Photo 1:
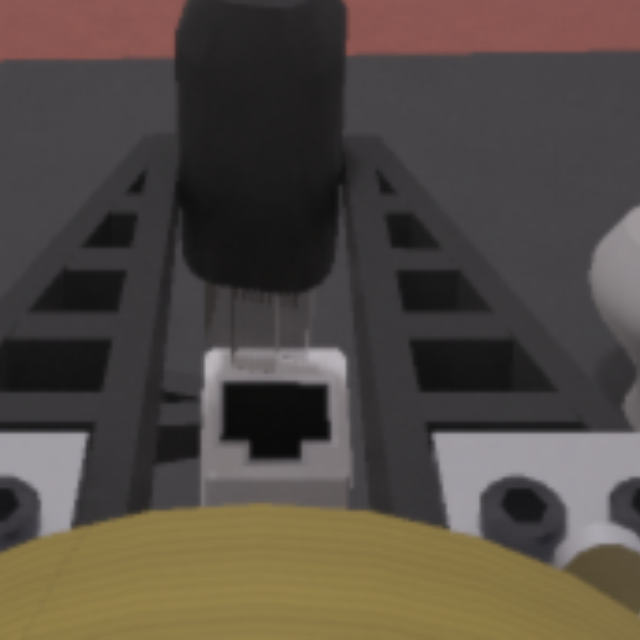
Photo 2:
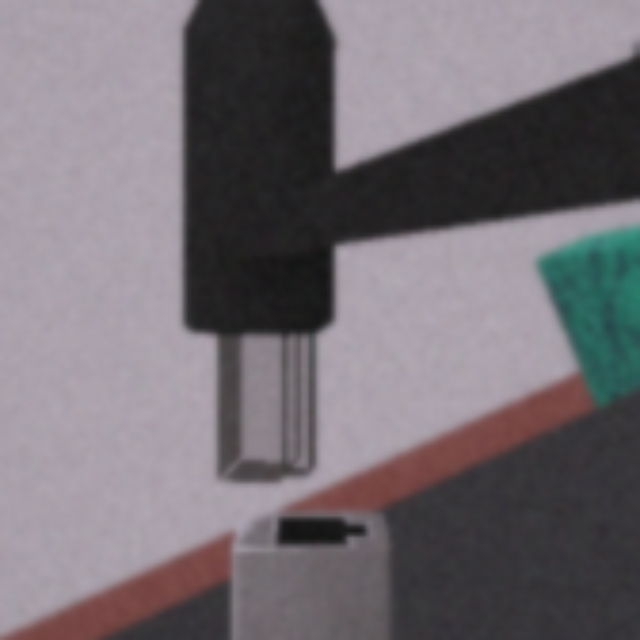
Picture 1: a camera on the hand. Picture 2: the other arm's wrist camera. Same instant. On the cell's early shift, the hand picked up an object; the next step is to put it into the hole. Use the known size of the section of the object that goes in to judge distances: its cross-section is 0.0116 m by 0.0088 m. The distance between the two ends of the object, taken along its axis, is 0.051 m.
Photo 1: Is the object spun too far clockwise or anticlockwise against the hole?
clockwise

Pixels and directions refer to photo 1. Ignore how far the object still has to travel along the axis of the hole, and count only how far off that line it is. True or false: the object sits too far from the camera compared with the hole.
True

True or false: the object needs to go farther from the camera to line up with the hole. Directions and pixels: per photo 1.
False
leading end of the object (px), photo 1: [260, 330]
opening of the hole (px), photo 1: [275, 411]
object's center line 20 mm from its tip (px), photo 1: [261, 206]
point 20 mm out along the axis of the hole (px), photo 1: [277, 289]
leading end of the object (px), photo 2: [260, 471]
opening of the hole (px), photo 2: [311, 530]
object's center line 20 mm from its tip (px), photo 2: [260, 279]
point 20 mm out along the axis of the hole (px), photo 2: [311, 342]
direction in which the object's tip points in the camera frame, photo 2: [0.00, 1.00, 0.05]
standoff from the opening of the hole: 6.7 mm
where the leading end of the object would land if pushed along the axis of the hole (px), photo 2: [260, 534]
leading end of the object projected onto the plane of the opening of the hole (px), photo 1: [260, 369]
